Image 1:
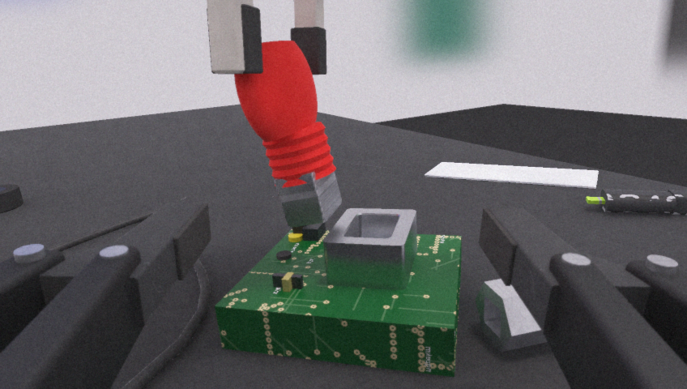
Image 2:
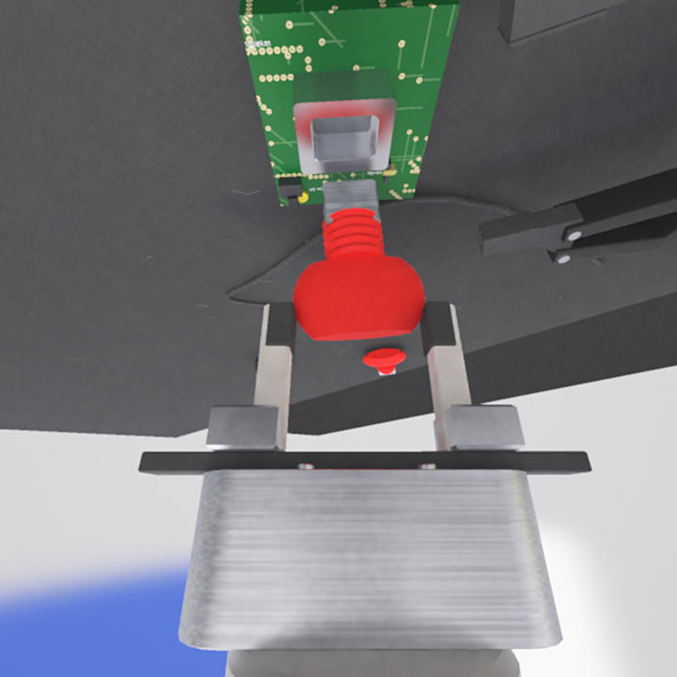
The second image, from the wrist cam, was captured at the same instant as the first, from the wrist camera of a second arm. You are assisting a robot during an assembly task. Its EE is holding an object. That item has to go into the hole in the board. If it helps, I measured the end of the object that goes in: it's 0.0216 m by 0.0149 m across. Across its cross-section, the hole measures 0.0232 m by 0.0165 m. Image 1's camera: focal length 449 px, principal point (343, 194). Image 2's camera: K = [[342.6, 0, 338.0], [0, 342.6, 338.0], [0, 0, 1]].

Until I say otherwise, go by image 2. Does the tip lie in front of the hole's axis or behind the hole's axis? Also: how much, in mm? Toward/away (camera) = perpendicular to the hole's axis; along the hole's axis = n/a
Behind, 20.9 mm
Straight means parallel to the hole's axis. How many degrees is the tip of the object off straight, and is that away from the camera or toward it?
10°, toward the camera
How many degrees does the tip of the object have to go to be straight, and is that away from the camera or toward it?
10°, away from the camera
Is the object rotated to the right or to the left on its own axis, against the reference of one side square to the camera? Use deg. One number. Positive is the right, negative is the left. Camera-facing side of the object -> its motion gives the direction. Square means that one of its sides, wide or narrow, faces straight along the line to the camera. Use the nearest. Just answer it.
6
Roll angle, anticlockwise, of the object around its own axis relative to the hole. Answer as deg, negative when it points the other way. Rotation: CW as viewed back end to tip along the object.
-1
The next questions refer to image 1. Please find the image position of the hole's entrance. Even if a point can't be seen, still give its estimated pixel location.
(372, 224)
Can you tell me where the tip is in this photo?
(316, 214)
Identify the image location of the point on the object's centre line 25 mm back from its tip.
(298, 150)
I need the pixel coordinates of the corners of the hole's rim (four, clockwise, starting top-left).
(358, 213), (399, 214), (389, 238), (342, 236)
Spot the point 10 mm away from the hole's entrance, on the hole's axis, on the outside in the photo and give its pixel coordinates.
(371, 198)
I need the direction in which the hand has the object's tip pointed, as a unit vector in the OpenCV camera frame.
[0.25, 0.93, 0.26]
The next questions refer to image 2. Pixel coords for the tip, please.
(348, 192)
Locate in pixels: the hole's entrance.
(344, 140)
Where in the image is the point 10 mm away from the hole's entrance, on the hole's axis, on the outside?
(346, 159)
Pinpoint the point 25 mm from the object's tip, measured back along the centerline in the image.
(353, 246)
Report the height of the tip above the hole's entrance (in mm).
3.9 mm
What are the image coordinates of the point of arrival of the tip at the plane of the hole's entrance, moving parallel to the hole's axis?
(347, 185)
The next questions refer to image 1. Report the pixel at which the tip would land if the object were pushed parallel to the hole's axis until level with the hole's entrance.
(317, 224)
